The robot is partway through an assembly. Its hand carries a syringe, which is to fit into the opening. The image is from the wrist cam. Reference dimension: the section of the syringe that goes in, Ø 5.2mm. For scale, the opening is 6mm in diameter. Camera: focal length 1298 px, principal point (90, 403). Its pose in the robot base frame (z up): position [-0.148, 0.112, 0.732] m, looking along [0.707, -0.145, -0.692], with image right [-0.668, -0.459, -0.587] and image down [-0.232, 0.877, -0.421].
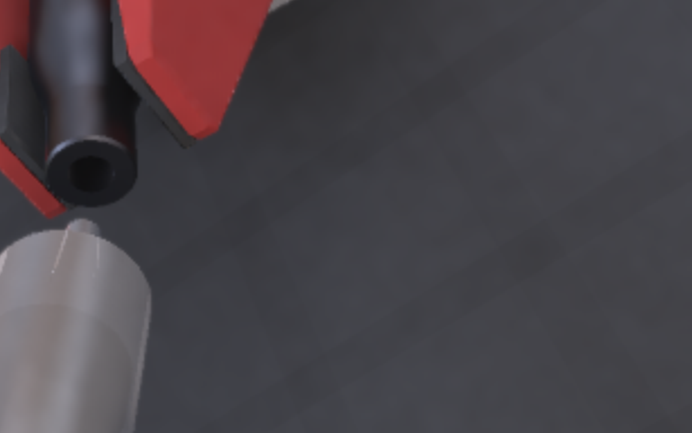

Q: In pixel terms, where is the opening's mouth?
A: (91, 174)
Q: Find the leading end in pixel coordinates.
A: (83, 233)
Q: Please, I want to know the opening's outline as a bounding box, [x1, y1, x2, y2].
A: [67, 156, 114, 192]
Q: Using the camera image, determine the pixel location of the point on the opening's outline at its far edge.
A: (91, 192)
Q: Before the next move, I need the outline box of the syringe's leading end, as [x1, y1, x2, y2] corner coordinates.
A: [66, 219, 101, 248]
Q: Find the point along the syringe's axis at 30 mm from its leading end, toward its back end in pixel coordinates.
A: (45, 403)
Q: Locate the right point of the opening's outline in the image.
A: (114, 174)
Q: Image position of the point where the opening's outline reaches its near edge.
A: (90, 156)
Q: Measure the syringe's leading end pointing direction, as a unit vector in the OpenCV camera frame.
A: [0.12, -0.66, 0.74]
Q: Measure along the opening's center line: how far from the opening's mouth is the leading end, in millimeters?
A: 16.0 mm
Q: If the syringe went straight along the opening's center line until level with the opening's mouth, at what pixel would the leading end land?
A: (83, 144)
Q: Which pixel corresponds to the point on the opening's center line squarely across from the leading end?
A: (91, 263)
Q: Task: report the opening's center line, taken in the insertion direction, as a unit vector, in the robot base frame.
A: [0.63, -0.77, -0.11]
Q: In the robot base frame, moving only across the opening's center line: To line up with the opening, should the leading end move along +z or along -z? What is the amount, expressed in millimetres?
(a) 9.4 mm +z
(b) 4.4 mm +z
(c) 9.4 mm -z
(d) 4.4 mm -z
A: d
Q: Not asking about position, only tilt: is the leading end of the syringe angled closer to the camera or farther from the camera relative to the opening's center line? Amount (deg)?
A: farther, 9°
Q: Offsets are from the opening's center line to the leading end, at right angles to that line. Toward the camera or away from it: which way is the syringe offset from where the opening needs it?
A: Toward
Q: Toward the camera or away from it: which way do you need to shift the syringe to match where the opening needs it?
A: Away
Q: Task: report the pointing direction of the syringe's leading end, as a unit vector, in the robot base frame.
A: [0.60, -0.74, -0.31]
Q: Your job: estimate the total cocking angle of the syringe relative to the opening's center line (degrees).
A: 12°
